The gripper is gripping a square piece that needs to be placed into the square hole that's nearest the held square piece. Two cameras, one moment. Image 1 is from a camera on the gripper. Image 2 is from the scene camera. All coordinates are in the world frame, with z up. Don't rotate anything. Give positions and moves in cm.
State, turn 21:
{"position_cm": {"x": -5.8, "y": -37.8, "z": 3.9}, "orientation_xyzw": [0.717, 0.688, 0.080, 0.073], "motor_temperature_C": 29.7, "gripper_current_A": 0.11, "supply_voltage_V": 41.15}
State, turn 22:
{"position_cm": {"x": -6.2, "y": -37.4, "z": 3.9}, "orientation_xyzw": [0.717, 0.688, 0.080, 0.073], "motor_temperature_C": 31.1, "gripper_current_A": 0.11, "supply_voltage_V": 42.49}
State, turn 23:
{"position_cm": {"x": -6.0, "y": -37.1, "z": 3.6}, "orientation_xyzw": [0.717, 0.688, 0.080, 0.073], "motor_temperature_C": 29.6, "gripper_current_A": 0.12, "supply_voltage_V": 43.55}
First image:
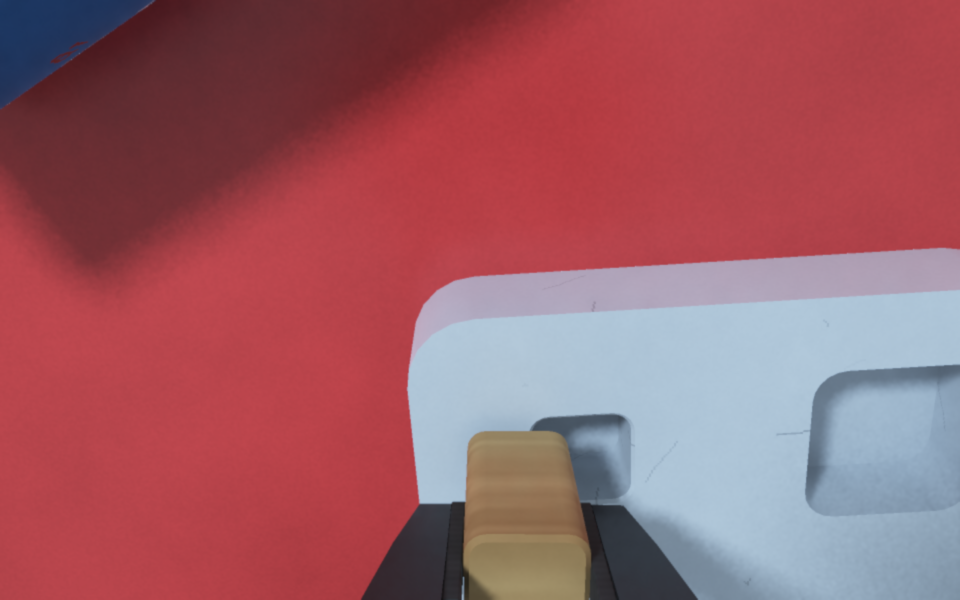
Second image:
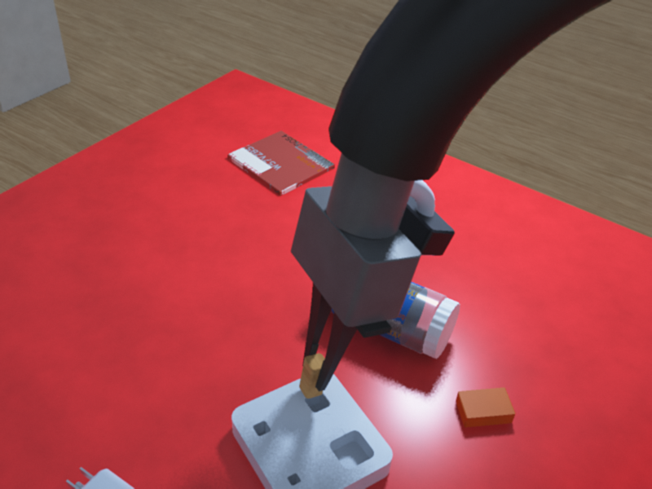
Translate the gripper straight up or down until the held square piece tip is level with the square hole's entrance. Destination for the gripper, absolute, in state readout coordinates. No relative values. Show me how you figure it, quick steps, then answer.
Now at {"x": -6.0, "y": -37.1, "z": 3.6}
Move by {"x": 0.0, "y": 0.0, "z": -0.3}
x: -6.0 + 0.0 = -6.0
y: -37.1 + 0.0 = -37.1
z: 3.6 - 0.3 = 3.3
Answer: {"x": -6.0, "y": -37.1, "z": 3.3}
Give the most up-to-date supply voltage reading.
43.55 V
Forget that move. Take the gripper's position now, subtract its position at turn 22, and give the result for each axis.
{"x": 0.2, "y": 0.3, "z": -0.3}
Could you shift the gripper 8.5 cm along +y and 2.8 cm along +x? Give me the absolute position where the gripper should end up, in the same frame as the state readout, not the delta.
{"x": -3.2, "y": -28.6, "z": 3.6}
